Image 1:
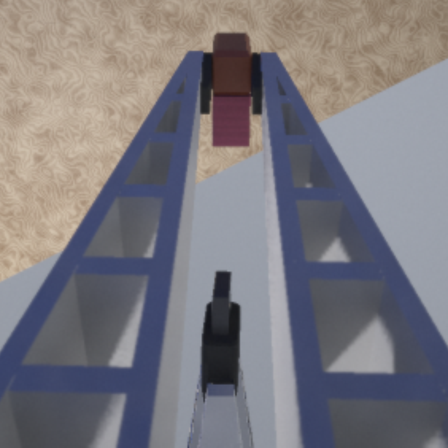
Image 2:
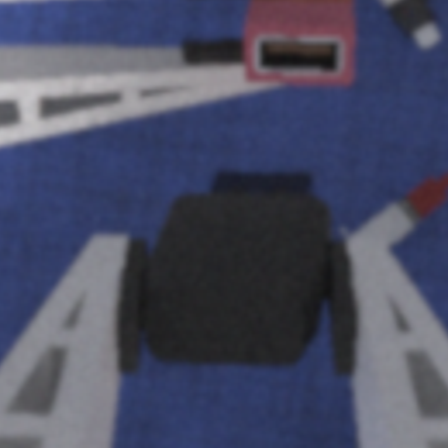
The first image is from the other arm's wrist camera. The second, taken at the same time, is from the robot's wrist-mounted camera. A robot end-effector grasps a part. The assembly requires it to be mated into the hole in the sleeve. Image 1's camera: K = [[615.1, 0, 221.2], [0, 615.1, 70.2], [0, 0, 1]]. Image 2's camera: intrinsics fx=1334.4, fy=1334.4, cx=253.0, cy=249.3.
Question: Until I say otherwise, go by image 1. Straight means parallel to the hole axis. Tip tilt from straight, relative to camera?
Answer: 5° away from the camera.
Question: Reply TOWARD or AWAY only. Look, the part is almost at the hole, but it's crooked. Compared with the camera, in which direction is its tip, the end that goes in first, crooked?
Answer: AWAY
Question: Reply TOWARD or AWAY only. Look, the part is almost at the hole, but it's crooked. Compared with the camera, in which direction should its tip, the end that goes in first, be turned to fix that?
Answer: TOWARD
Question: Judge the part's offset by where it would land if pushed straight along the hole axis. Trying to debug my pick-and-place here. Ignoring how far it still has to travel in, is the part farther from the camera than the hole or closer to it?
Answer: Closer
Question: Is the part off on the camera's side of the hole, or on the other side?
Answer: the camera's side
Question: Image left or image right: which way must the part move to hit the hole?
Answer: Image right
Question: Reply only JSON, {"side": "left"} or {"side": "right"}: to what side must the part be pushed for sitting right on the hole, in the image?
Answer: {"side": "right"}
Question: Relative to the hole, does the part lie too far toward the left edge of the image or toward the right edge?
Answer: It lies too far toward the left edge.
